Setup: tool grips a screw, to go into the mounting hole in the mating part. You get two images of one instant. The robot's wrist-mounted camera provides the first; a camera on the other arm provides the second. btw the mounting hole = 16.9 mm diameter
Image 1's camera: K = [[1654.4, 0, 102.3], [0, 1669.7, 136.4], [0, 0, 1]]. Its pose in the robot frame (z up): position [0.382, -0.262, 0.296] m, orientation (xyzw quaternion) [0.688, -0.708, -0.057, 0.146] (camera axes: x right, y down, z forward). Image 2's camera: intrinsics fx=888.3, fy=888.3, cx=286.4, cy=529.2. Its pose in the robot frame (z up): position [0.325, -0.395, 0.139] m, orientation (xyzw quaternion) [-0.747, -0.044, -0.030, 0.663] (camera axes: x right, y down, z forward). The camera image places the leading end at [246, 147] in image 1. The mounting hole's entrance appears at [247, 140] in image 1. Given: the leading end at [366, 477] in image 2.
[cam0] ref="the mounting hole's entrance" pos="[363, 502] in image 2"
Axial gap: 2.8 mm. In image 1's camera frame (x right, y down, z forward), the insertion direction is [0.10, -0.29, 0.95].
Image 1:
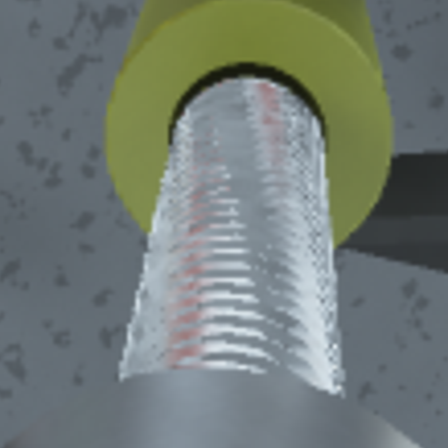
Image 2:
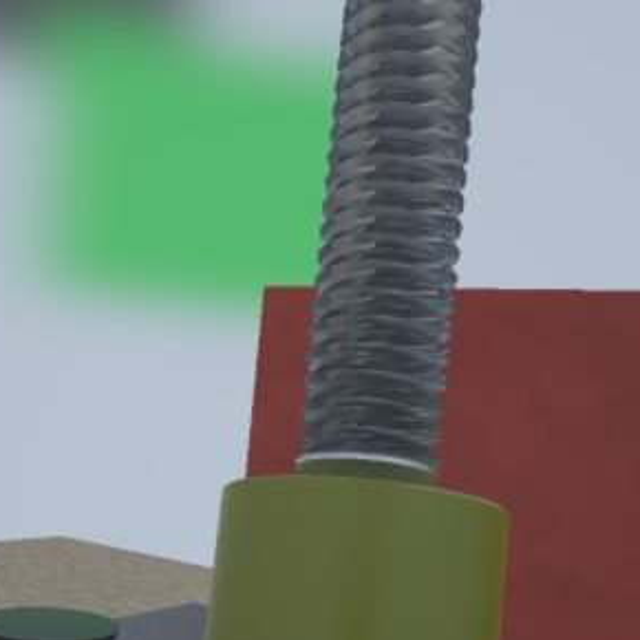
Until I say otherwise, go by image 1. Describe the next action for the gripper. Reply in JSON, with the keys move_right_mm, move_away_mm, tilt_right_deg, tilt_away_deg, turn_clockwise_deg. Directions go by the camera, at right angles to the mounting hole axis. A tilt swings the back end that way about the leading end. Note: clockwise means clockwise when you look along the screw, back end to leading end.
{"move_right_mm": 0.0, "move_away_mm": 0.0, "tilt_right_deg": 0, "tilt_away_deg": 0, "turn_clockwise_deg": 0}
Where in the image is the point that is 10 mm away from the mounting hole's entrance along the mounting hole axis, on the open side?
[245, 169]
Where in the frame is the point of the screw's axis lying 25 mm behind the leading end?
[241, 229]
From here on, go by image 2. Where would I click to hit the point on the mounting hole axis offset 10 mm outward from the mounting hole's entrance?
[372, 412]
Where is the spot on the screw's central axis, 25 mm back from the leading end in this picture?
[387, 257]
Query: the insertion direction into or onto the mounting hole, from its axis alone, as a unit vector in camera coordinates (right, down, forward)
[-0.11, 0.99, -0.11]
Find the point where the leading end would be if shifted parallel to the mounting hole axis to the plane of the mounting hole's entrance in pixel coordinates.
[363, 502]
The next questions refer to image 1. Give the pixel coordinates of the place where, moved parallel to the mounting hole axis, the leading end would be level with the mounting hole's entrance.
[247, 140]
